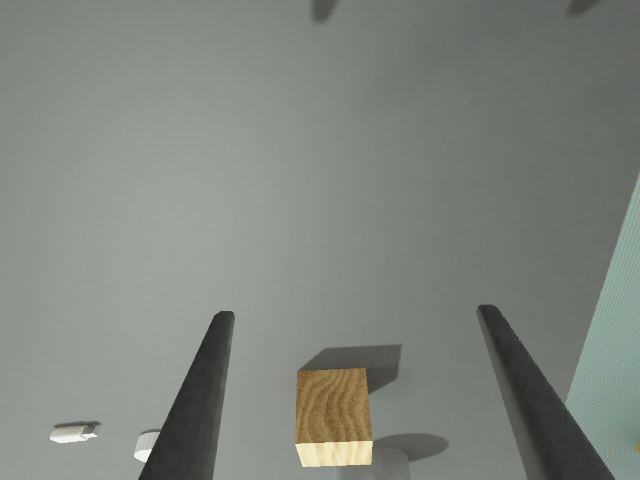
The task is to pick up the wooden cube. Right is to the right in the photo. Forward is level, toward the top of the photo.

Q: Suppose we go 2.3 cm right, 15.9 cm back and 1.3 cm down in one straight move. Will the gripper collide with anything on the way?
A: No
